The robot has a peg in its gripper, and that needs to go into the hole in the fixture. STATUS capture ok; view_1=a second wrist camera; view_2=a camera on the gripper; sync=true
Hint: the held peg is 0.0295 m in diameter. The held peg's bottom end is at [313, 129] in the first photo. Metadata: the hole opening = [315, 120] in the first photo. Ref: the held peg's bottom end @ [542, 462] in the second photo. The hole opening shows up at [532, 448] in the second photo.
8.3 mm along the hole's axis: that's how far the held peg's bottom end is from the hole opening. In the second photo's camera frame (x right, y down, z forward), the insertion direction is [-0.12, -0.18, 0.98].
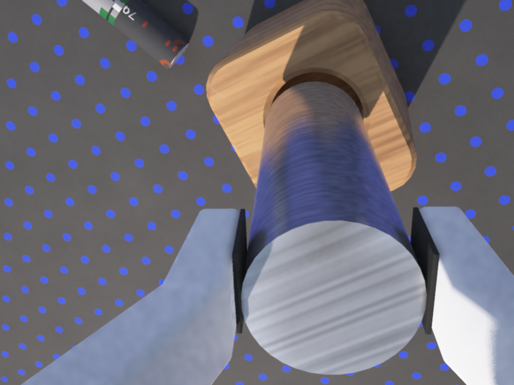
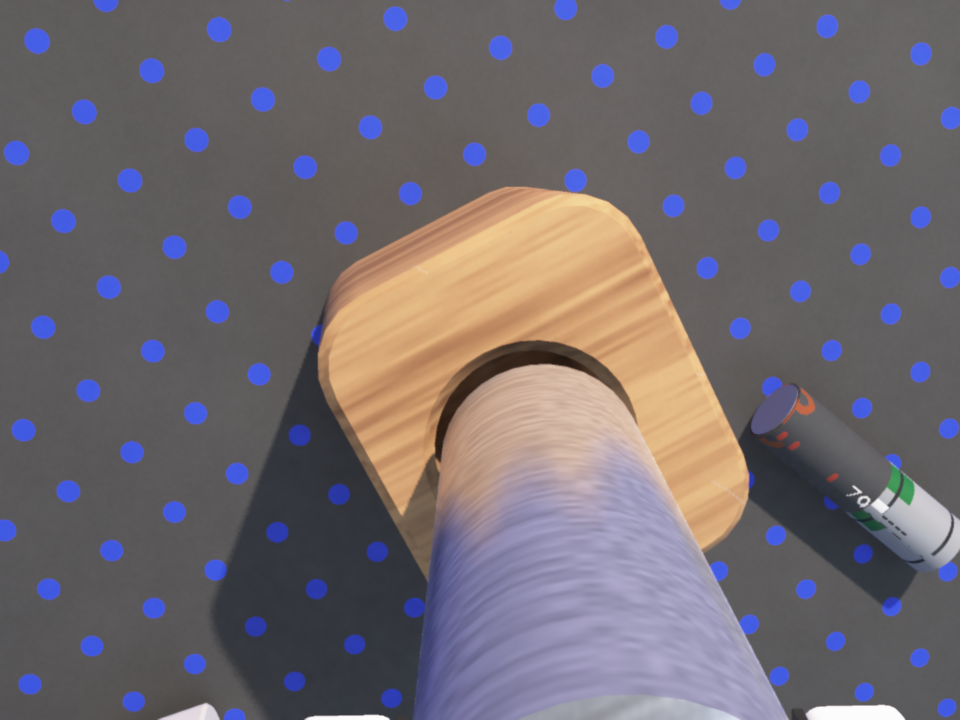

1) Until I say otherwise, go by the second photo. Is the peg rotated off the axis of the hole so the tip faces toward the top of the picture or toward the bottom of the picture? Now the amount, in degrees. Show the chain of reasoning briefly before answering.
Tip at [542, 462]
50 mm back along its center line: [570, 617]
If it were straight, that would be at [629, 596]
The difference has a component of 19.3 px toward the bottom of the picture
At about 9.34 px/mm, that's 19.3 / 9.34 = 2.1 mm
Its back end leans asin(2.1 / 50) = 2° that way, so its tip points toward the top of the picture
Answer: up, 2°
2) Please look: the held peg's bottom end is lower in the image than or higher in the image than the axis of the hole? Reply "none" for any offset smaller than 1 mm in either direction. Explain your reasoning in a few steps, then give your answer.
Tip at [542, 462], hole at [532, 448]
Gap along the axis ≈ 8.3 mm
Pushed straight in, it lands at [532, 447]
Its miss has a component of 0.5 px toward the top of the picture
Scale that way ≈ 6.3 px/mm
Offset = 0.5 / 6.3 = 0.1 mm
Answer: none
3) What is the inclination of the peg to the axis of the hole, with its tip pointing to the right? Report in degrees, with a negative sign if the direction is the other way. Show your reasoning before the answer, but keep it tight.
Tip at [542, 462]
50 mm back along its center line: [570, 617]
If it were straight, that would be at [629, 596]
The difference has a component of 57.4 px to the left
At about 9.71 px/mm, that's 57.4 / 9.71 = 5.9 mm
Its back end leans asin(5.9 / 50) = 7° that way, so its tip points to the right
Answer: +7
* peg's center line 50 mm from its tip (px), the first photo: [321, 197]
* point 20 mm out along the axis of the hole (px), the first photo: [309, 143]
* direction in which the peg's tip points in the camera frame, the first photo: [0.06, -0.41, 0.91]
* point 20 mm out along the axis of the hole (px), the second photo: [557, 486]
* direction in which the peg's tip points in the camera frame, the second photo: [0.00, -0.22, 0.98]
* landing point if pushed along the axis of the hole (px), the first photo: [315, 120]
